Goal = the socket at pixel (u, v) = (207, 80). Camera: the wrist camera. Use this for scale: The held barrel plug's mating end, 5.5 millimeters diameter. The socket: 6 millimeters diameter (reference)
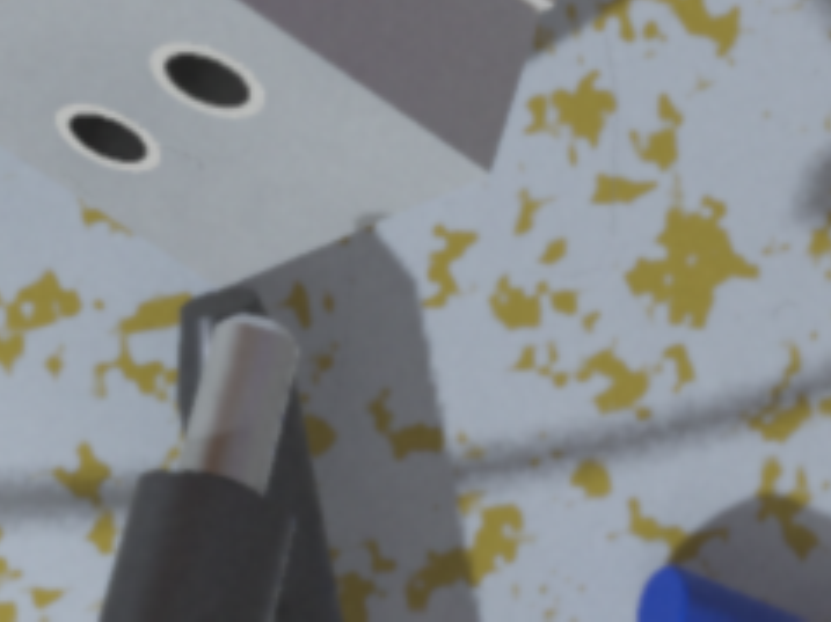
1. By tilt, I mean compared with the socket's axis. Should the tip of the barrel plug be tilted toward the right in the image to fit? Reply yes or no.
yes

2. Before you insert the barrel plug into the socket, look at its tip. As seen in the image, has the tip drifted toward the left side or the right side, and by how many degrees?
The left side, 6.2 degrees

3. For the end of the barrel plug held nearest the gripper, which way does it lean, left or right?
right

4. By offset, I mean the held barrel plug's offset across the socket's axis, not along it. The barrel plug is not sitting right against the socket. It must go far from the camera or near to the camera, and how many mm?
Near to the camera, by 6.3 mm.

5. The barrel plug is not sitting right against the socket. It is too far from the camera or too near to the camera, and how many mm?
Too far from the camera, by 6.3 mm.

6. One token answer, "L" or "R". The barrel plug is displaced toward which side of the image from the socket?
R

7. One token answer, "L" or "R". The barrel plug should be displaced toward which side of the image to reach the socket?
L

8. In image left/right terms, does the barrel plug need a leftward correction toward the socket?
Yes

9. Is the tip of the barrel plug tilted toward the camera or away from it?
toward
